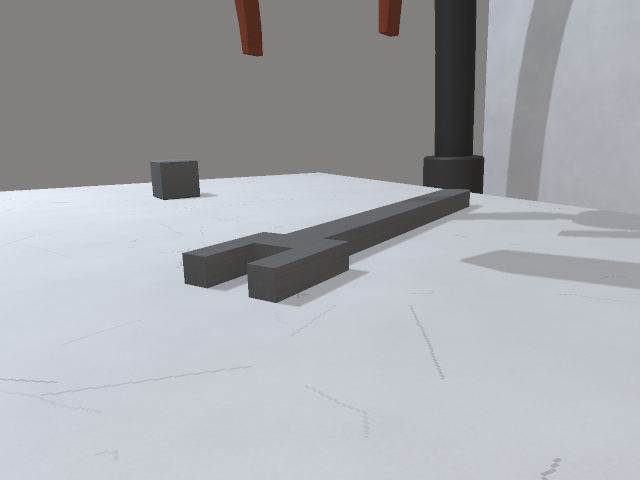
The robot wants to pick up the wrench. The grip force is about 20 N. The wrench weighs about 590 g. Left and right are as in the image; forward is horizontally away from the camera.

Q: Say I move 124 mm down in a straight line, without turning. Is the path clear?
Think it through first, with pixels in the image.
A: Path of the gripper's tip: [314, 45] to [319, 246]
Height above the table: 109 mm to -15 mm
After 97 mm, a finger hits the wrench at [397, 208].
Answer: No
